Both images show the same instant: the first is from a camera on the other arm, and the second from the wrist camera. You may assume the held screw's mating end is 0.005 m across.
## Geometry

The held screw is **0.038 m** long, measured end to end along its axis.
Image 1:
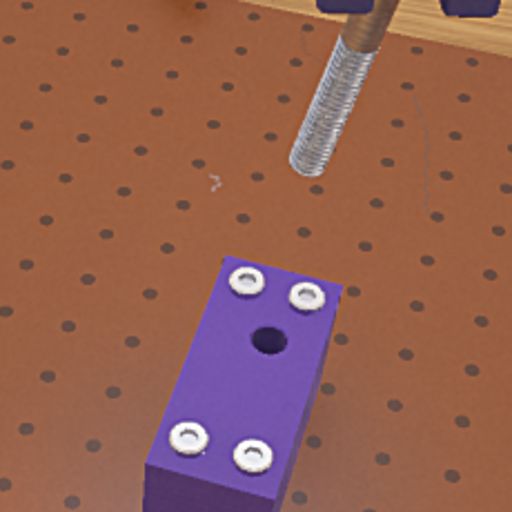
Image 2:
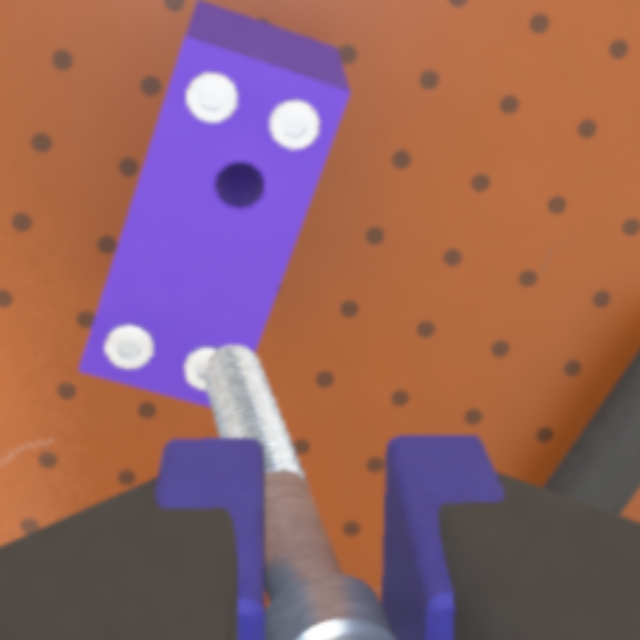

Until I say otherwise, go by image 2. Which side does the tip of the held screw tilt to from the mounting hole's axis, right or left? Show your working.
Tip at (231, 369)
30 mm back along its center line: (307, 590)
If it were straight, that would be at (217, 596)
The difference has a component of 89.2 px right
At about 16.28 px/mm, that's 89.2 / 16.28 = 5.5 mm
Its tail end leans asin(5.5 / 30) = 11° that way, so its tip points left
So: left
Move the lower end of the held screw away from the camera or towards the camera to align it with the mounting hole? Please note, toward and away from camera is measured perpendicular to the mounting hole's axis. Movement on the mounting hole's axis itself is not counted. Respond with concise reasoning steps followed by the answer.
Image 2: tip at (231, 369), mounting hole at (239, 186)
Image 1: tip at (306, 164), mounting hole at (269, 339)
Let g be the gap along the axis, d the offset away from image 2's camera, and s the offset to the right in image 2
s ≈ 0.3 mm
In image 2 it looks 15.7 mm out along the axis: 0.31 g + 0.95 d = 15.7
In image 1 it looks 22.9 mm out along the axis: 0.65 g - 0.75 d + 0.1 s = 22.9
Solving: g = 39.4 mm, d = 3.7 mm
So: towards
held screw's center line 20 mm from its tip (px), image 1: (360, 38)
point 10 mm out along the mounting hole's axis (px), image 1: (277, 296)
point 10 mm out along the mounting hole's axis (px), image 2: (237, 215)
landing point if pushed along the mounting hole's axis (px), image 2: (240, 215)
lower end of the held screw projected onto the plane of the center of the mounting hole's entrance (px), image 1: (271, 357)
